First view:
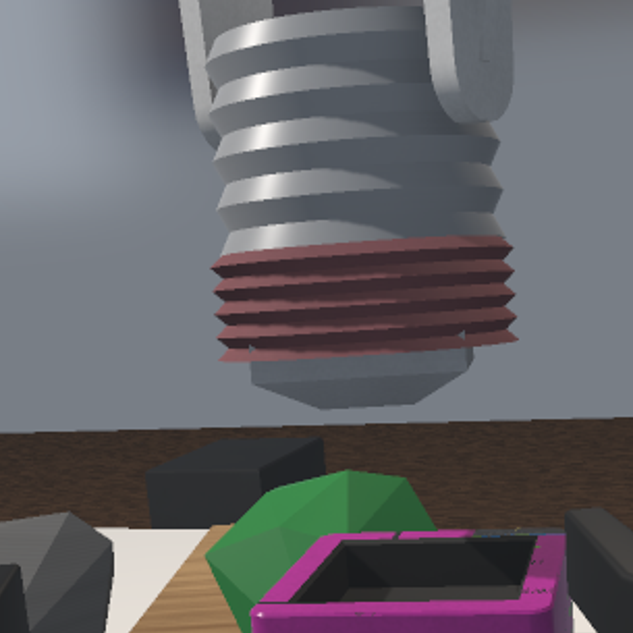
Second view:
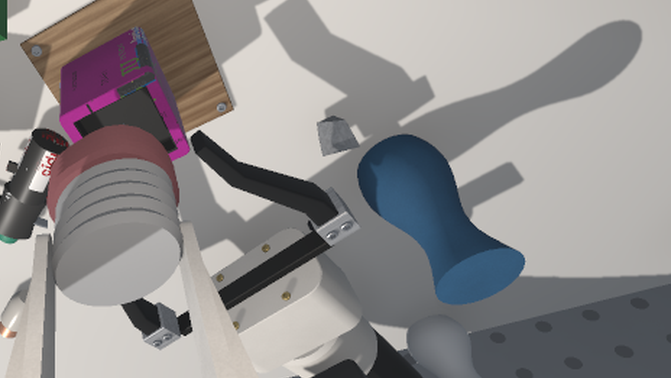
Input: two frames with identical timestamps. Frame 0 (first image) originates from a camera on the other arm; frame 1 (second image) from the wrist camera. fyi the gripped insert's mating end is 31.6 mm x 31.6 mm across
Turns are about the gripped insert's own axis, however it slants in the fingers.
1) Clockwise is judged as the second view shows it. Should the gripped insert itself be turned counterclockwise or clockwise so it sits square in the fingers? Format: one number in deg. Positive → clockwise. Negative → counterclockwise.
30

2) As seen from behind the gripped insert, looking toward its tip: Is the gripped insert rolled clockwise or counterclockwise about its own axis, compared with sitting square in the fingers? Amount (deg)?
30° counterclockwise
